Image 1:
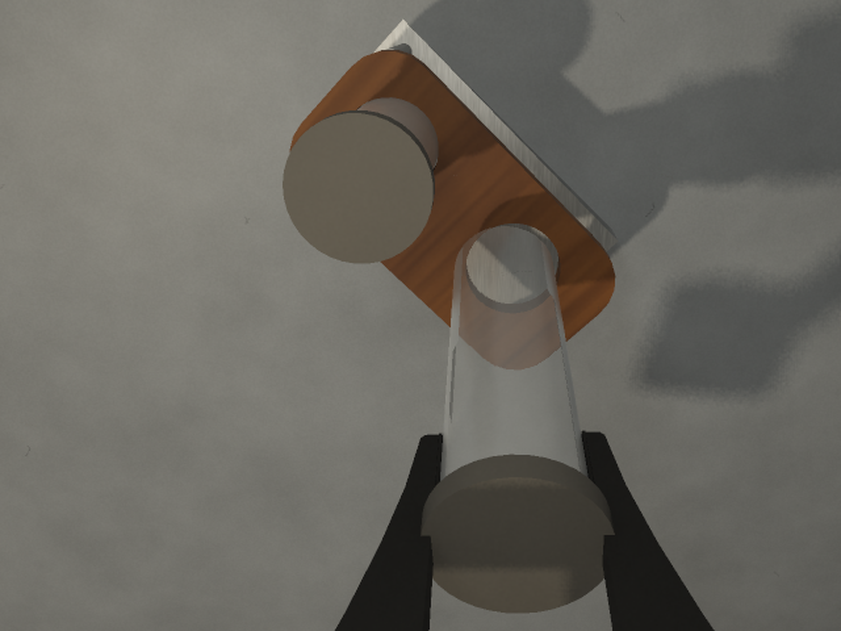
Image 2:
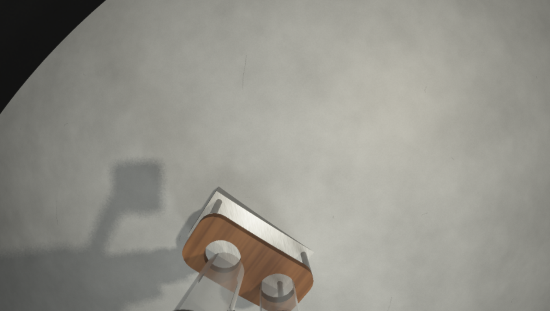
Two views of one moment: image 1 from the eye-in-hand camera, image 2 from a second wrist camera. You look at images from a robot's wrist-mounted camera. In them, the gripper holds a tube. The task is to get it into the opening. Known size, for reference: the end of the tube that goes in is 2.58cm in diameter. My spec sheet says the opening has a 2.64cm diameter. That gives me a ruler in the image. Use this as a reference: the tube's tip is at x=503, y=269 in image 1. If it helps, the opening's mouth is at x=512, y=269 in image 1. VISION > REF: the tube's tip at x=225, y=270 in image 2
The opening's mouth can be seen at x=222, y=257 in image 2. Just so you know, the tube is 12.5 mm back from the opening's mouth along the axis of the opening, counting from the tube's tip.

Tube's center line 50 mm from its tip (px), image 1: x=509, y=383
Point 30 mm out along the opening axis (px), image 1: x=515, y=307
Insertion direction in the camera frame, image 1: [0.08, -0.37, 0.93]
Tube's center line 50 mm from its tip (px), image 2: x=209, y=301
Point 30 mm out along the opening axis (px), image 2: x=216, y=278
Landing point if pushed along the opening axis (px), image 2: x=227, y=261
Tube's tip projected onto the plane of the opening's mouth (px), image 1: x=503, y=255
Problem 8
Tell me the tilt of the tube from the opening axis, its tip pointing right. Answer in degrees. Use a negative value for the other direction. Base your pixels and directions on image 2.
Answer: 5
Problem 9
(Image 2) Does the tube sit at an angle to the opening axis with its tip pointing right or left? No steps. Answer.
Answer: Right
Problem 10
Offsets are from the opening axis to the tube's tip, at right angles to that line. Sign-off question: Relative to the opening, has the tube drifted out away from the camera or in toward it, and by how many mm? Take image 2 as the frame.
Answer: Out away from the camera, 2.4 mm
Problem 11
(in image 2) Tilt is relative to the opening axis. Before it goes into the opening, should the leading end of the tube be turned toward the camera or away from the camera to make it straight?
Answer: toward
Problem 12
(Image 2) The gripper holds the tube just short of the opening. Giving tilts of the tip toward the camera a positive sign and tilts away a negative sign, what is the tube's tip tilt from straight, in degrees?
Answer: -9°
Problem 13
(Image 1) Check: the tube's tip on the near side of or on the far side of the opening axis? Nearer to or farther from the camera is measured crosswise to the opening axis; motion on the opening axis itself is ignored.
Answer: Near side
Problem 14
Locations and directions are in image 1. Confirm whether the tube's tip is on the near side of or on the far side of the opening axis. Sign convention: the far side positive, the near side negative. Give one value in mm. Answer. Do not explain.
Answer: -4.2
